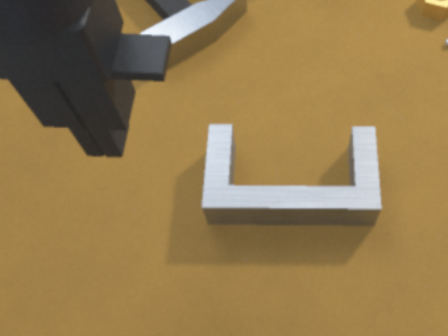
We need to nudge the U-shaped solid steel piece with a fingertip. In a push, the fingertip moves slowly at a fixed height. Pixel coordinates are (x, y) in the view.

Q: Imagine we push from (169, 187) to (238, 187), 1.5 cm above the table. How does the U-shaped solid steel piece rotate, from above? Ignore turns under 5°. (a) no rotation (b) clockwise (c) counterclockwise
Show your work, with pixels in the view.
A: In the view, it goes mostly right.
The center of mass is at (291, 187).
The push's line passes through the center of mass.
Pushing right, through the center of mass, slides it with almost no turn.
Answer: a
